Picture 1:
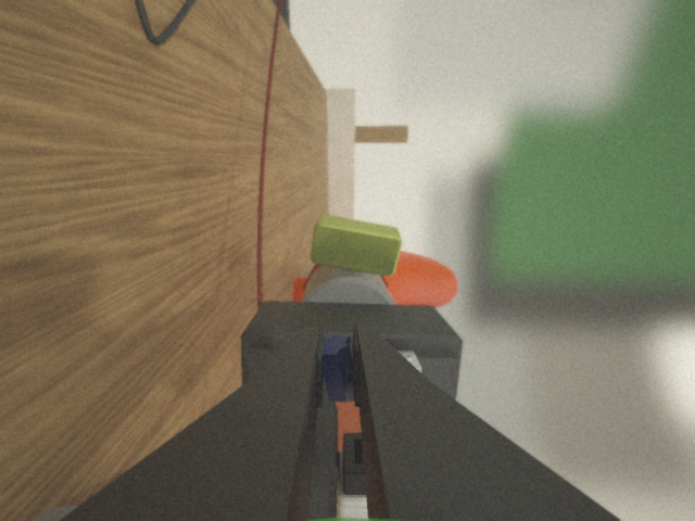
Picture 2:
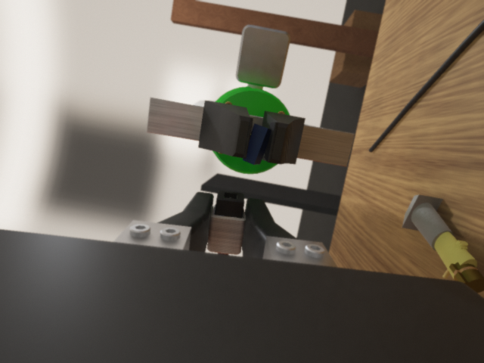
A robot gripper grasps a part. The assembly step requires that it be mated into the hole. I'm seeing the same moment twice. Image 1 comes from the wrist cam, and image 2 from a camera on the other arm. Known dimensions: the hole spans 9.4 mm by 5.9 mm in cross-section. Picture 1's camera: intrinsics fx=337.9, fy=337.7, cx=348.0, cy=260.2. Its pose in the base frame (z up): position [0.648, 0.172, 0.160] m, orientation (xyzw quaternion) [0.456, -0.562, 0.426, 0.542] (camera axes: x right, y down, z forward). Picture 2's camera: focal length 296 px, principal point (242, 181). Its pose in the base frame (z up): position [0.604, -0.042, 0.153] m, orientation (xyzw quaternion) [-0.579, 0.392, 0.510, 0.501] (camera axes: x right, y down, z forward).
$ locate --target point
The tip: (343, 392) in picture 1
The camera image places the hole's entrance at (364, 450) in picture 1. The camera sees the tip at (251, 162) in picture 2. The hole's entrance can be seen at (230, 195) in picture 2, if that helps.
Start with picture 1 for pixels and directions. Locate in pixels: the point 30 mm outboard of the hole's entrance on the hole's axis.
(370, 358)
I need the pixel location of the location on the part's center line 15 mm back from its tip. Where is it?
(334, 346)
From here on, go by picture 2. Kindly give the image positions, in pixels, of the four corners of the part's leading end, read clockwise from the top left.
(242, 160), (248, 160), (259, 164), (254, 165)
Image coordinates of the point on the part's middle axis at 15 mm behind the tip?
(263, 128)
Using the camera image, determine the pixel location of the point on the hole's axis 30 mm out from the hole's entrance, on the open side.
(239, 128)
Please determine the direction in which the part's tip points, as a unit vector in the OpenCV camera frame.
[-0.34, 0.92, 0.18]
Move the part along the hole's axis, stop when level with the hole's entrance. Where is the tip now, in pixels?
(246, 199)
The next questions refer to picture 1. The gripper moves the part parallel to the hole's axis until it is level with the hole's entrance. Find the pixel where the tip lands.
(341, 440)
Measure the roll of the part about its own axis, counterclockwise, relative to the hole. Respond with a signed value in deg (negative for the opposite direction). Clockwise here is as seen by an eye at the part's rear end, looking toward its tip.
-22
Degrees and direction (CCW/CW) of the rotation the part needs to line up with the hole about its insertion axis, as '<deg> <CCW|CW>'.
22 CCW
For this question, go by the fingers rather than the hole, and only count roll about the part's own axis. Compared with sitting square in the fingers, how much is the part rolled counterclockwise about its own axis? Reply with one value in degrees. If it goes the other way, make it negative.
-22
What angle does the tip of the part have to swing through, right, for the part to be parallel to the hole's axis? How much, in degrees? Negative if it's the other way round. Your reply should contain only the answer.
-12
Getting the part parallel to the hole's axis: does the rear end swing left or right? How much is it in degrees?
right, 12 deg
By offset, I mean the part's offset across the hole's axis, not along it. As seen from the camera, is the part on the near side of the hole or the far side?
far
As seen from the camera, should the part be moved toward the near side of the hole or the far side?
near
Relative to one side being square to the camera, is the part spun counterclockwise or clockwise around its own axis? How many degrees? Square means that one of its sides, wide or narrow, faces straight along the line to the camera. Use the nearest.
clockwise, 28 deg
